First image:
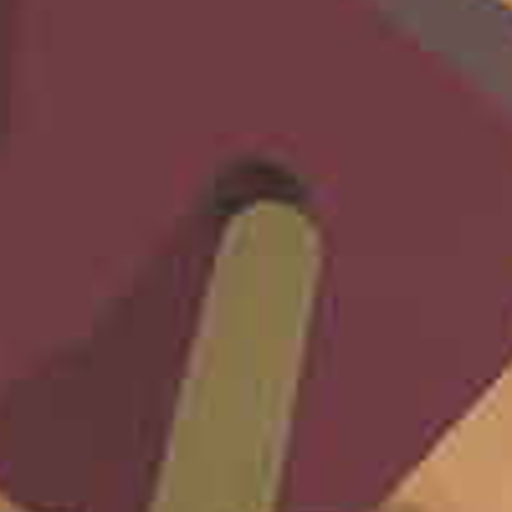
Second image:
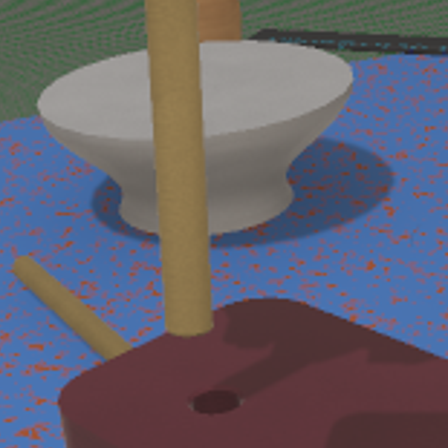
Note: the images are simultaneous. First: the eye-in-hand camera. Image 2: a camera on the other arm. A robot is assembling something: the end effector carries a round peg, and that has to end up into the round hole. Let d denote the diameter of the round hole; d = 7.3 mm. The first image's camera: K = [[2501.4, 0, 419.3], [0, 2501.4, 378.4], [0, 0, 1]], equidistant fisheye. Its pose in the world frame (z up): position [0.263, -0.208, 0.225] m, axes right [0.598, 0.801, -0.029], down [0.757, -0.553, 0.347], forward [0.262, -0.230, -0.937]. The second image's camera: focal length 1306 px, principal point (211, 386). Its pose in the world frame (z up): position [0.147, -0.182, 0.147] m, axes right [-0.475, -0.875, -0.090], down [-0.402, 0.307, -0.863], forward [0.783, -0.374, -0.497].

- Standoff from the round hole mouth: 12 mm
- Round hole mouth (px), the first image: (253, 212)
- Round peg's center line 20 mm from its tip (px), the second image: (181, 189)
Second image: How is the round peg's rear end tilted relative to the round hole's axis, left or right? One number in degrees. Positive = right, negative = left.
+3
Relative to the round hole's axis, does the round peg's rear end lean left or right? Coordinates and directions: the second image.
Right
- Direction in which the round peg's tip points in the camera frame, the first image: [0.05, -0.49, 0.87]
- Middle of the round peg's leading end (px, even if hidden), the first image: (272, 243)
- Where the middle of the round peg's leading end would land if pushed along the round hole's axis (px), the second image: (197, 404)
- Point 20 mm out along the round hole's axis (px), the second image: (202, 274)
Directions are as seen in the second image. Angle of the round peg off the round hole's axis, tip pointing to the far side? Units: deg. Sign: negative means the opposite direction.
-9
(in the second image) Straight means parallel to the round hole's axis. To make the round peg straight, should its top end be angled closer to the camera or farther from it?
It should be angled closer to the camera.
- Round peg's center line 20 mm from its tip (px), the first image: (239, 390)
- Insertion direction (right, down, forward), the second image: [0.09, 0.86, 0.50]
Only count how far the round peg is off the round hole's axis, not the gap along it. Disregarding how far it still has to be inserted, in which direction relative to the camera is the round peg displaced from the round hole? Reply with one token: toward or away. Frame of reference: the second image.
toward
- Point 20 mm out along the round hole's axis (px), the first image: (225, 299)
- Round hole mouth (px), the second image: (215, 399)
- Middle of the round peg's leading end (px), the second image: (189, 330)
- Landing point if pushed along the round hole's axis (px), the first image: (286, 194)
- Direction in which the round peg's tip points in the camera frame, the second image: [0.05, 0.93, 0.36]
